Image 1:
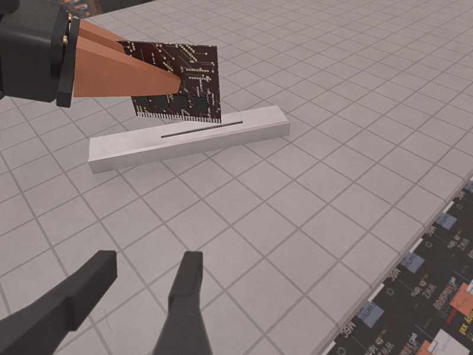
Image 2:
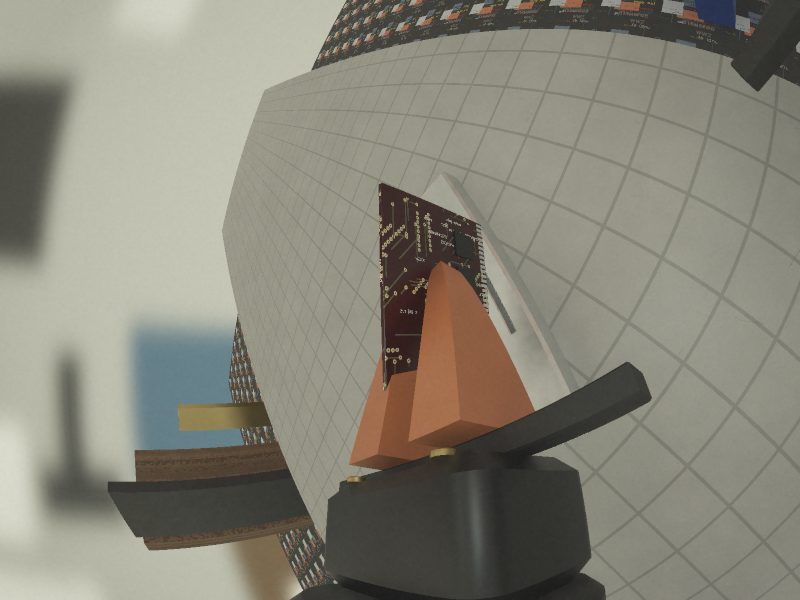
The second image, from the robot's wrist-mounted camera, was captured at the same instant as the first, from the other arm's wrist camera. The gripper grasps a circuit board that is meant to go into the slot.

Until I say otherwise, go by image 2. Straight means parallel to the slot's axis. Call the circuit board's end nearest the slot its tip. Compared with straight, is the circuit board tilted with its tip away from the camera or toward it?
It's tilted with its tip away from the camera.

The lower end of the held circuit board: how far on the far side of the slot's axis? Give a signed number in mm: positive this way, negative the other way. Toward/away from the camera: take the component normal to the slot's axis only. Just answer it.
-15

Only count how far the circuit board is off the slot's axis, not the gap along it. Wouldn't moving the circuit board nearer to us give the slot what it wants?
No

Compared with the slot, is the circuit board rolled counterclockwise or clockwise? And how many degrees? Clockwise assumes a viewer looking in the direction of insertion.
clockwise, 26°

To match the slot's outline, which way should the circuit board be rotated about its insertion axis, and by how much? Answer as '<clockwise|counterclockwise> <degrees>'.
counterclockwise 26

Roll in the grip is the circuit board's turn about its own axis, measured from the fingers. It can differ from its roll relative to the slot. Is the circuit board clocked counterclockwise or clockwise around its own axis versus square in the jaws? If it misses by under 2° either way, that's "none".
clockwise
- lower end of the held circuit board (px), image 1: (178, 119)
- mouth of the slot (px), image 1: (203, 128)
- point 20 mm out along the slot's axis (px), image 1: (200, 106)
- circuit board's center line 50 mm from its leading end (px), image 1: (166, 51)
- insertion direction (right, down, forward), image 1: [0.01, 0.71, 0.71]
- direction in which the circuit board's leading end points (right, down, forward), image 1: [0.01, 0.68, 0.73]
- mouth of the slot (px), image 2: (482, 274)
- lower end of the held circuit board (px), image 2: (486, 297)
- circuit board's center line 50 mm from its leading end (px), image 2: (395, 282)
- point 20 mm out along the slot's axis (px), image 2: (456, 267)
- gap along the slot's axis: 15 mm
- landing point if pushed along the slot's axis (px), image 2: (505, 299)
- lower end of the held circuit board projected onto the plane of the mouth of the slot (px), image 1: (181, 136)
